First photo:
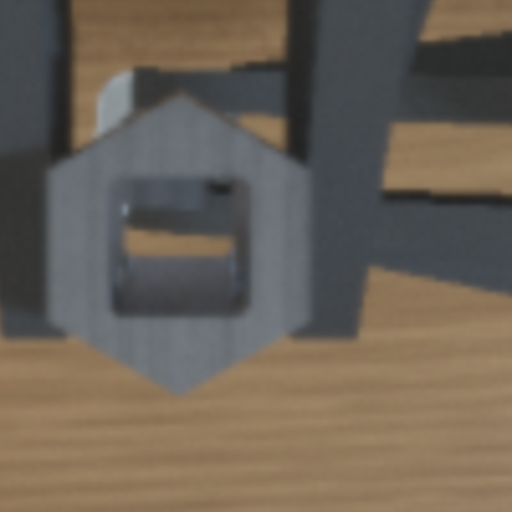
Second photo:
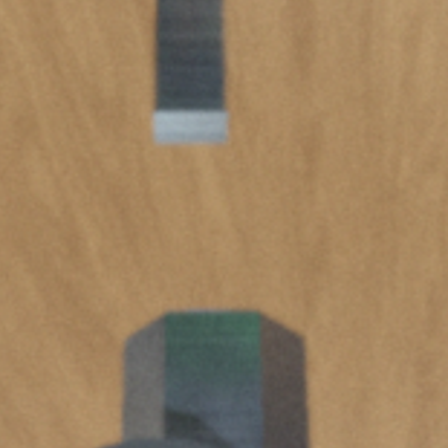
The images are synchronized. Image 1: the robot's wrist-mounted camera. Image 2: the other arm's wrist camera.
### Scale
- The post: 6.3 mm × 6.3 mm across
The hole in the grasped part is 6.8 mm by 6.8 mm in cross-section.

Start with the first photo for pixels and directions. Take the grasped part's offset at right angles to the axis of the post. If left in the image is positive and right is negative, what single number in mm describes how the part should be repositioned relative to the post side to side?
+1.1 mm

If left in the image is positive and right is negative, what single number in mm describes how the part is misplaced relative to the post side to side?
-1.1 mm

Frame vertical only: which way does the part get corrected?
Toward the top

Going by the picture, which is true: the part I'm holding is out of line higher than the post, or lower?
lower
